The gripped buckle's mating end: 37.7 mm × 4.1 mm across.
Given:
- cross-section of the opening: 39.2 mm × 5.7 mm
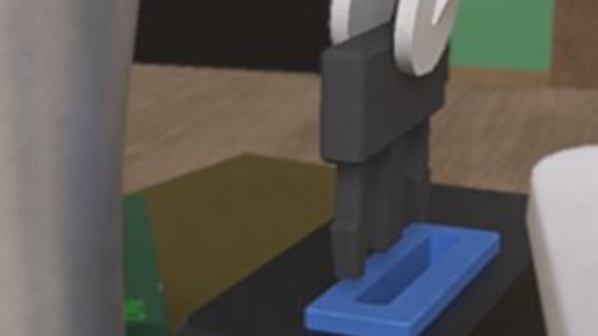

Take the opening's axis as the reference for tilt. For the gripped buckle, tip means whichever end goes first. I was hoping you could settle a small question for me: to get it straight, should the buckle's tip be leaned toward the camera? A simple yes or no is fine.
Yes

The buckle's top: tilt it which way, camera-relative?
Away from the camera.

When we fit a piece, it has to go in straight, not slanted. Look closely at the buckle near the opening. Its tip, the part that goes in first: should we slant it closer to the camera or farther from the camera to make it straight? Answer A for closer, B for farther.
A

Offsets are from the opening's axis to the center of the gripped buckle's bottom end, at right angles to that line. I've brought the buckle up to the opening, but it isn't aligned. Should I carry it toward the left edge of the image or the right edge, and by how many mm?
The right edge, 4.7 mm

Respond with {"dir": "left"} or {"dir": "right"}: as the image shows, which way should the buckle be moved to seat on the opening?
{"dir": "right"}

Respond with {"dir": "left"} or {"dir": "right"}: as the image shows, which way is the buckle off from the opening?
{"dir": "left"}
